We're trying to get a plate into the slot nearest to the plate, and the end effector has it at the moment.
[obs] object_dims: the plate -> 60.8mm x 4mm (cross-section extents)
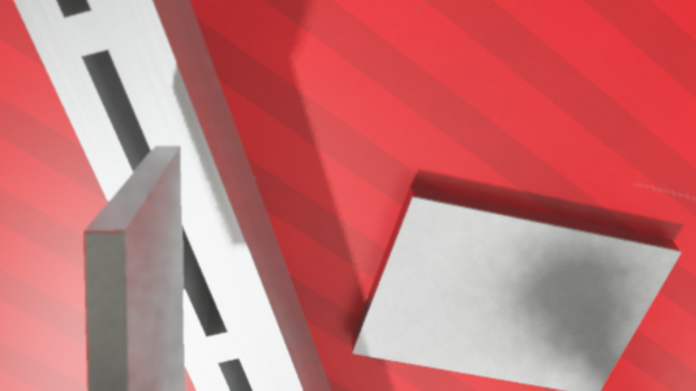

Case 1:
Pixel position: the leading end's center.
(172, 336)

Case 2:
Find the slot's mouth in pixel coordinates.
(161, 207)

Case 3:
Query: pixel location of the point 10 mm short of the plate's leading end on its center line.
(162, 367)

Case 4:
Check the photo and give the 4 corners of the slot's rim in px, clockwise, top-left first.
(80, 56), (108, 48), (228, 332), (205, 337)

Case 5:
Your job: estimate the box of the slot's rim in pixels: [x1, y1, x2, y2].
[80, 48, 228, 337]

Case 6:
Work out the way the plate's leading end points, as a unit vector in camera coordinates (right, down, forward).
[-0.04, -0.04, 1.00]

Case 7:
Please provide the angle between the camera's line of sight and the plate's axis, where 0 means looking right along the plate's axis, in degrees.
25°

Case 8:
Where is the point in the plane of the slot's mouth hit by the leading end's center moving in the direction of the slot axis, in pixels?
(185, 261)

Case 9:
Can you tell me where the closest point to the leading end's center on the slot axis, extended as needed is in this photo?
(144, 278)

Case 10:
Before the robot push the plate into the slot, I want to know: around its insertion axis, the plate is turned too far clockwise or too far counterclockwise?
Too far clockwise

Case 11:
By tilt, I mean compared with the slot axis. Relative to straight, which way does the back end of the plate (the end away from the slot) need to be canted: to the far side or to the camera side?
Far side

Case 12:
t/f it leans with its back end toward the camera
true

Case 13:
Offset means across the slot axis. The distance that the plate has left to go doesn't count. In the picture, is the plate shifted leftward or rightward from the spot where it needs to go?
It's shifted rightward.

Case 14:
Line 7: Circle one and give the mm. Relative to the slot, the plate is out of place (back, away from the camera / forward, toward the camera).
Back, away from the camera, 10.8 mm

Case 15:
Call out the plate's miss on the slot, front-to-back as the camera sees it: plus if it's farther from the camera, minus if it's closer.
+10.8 mm
